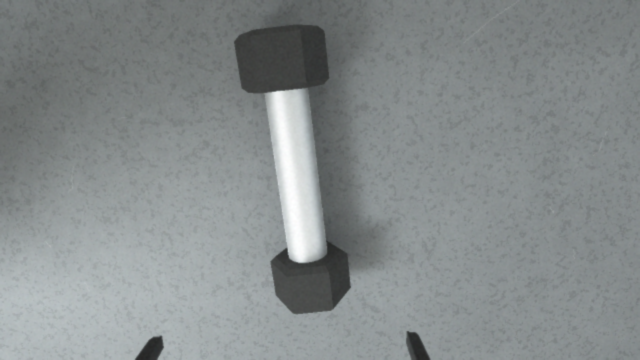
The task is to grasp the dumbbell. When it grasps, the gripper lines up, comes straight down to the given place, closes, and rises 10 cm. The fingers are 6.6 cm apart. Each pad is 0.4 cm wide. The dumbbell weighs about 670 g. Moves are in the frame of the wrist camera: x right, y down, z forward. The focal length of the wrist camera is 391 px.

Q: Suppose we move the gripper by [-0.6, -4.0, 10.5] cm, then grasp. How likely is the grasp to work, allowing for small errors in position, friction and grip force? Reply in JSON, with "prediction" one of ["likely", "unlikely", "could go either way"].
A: {"prediction": "unlikely"}
